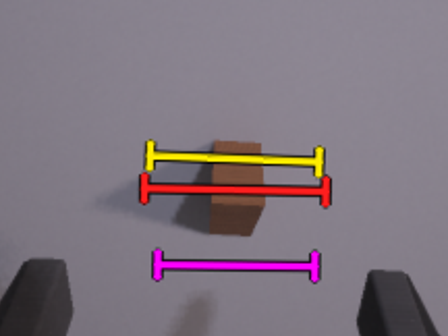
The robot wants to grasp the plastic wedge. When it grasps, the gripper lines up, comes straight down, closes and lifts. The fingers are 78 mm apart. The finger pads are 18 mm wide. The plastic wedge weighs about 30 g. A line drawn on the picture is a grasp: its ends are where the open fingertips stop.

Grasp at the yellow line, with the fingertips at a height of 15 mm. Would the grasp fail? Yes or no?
No
